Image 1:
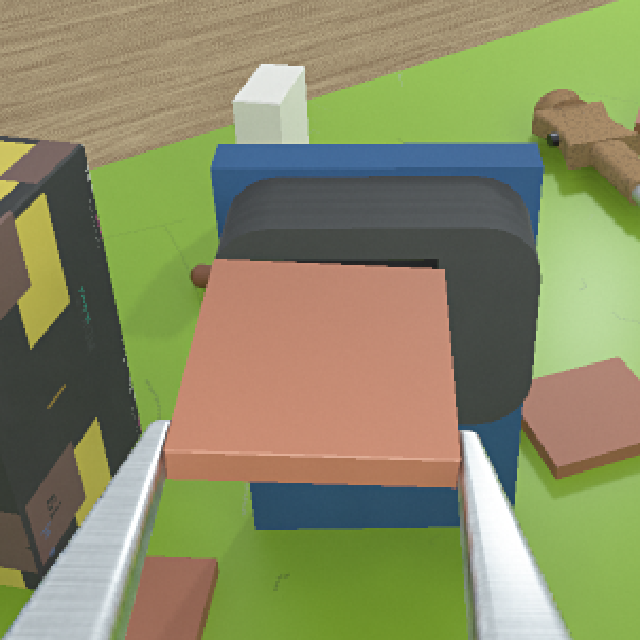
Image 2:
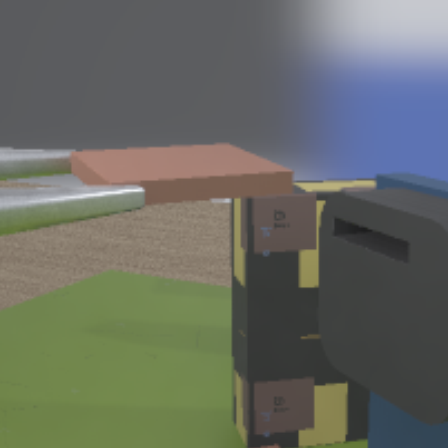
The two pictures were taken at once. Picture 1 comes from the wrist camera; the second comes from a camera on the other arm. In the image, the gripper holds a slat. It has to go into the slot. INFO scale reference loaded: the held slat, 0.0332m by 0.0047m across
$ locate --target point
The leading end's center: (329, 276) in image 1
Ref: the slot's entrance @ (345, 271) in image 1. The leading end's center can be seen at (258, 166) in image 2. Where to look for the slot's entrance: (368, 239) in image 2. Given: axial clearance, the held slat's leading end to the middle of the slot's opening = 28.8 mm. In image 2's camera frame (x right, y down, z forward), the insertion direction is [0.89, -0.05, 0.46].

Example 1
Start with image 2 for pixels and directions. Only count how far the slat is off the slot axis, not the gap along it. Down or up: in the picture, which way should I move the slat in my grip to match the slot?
down
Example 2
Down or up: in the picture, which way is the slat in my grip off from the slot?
up
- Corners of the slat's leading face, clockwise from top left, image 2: (228, 143), (294, 170), (293, 193), (228, 163)
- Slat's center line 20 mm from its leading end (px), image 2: (173, 172)
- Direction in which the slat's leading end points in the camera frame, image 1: [-0.03, -0.55, 0.83]
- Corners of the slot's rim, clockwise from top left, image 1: (250, 260), (438, 259), (437, 282), (253, 283)
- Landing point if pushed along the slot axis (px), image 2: (369, 159)
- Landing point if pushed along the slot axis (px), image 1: (338, 179)
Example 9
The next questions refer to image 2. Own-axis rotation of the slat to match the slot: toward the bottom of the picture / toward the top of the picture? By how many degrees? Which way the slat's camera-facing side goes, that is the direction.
4 degrees up
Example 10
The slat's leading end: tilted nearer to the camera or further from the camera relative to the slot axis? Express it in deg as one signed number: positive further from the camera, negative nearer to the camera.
0
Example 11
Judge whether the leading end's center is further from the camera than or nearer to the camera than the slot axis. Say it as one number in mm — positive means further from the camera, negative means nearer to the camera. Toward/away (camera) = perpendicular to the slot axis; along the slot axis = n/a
-4
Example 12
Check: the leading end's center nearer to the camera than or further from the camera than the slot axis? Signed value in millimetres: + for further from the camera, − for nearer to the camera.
-4
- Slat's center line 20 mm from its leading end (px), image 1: (322, 365)
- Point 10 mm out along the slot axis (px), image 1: (342, 304)
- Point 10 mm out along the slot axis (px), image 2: (332, 243)
